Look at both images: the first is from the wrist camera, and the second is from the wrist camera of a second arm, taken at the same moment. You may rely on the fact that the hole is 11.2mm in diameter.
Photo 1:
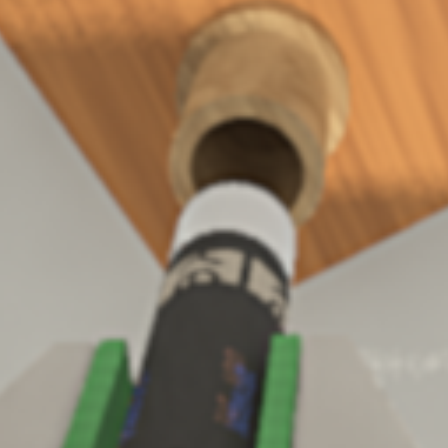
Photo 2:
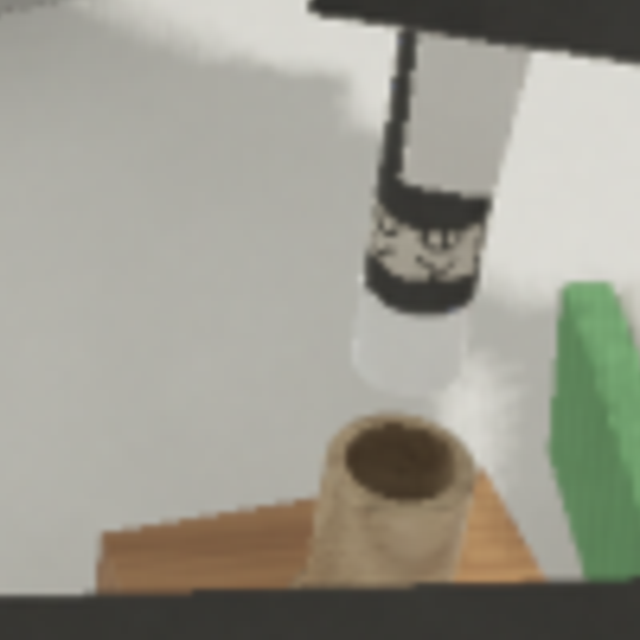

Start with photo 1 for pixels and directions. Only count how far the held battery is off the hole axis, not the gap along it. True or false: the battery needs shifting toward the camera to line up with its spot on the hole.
True
